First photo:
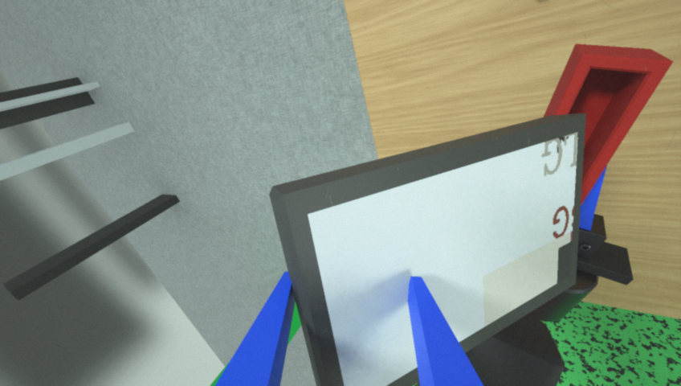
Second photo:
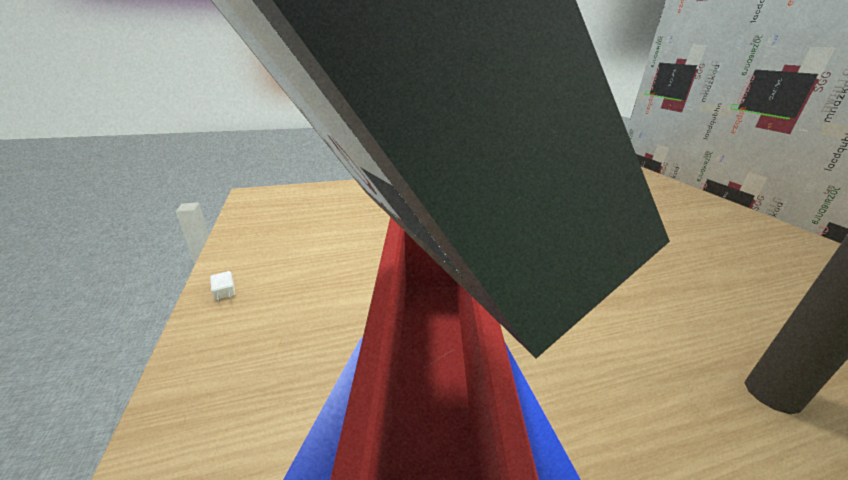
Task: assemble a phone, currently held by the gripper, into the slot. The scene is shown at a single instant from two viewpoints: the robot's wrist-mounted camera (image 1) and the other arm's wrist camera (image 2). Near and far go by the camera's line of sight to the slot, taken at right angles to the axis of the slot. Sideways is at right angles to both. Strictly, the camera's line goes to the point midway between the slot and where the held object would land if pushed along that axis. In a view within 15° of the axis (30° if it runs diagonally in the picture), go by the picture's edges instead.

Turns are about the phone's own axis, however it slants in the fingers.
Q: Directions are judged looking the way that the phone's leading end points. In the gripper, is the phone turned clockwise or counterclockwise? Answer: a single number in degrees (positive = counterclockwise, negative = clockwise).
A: 23

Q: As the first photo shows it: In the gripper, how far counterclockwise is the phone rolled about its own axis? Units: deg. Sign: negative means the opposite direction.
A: 23
